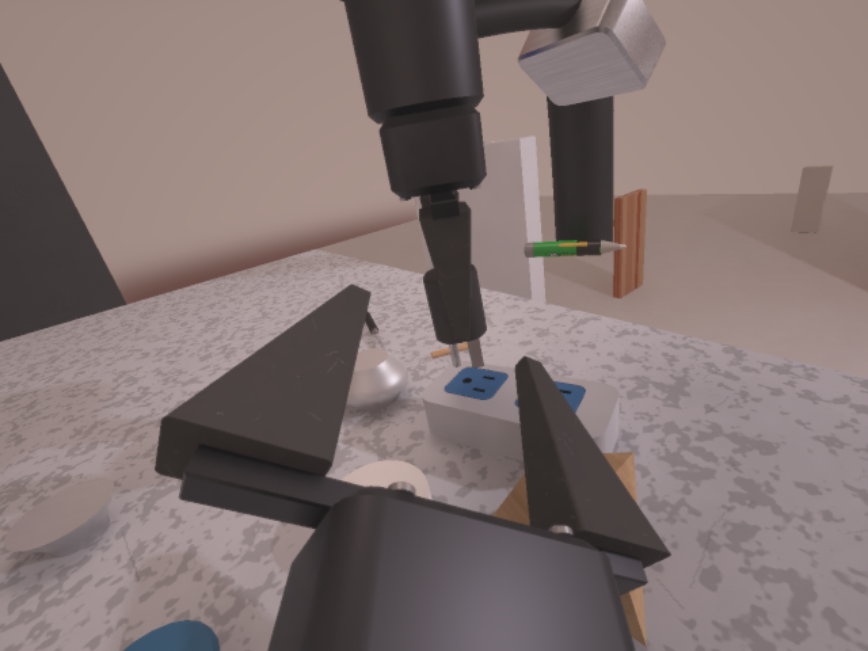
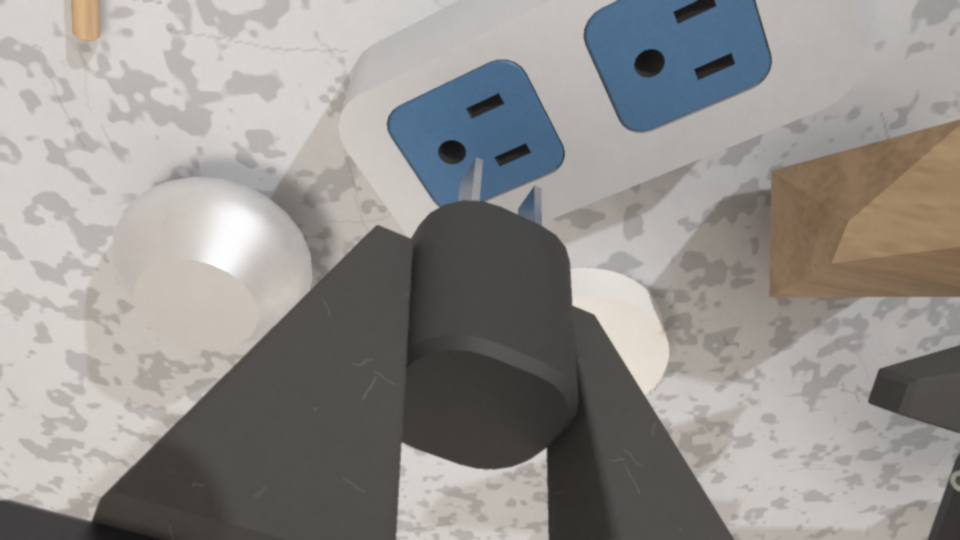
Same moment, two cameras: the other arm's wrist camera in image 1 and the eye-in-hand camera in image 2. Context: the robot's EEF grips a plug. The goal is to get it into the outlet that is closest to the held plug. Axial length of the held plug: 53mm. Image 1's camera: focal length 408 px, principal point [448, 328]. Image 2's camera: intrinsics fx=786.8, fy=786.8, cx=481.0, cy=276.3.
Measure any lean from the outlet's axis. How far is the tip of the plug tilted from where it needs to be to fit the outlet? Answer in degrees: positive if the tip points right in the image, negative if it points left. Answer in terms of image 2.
+2.5°

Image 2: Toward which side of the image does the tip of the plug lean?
Right

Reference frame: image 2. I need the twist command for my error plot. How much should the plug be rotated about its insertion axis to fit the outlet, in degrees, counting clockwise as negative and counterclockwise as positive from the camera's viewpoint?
-34.8°

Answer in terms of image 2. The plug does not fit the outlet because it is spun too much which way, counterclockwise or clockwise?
counterclockwise

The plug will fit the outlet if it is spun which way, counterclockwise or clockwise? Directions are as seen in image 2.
clockwise

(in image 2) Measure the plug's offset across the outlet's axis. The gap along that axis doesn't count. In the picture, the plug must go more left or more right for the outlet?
More left

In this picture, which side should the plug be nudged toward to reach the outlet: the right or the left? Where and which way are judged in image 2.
It should be nudged toward the left.

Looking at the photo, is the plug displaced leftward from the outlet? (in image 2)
No

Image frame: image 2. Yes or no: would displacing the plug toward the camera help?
Yes
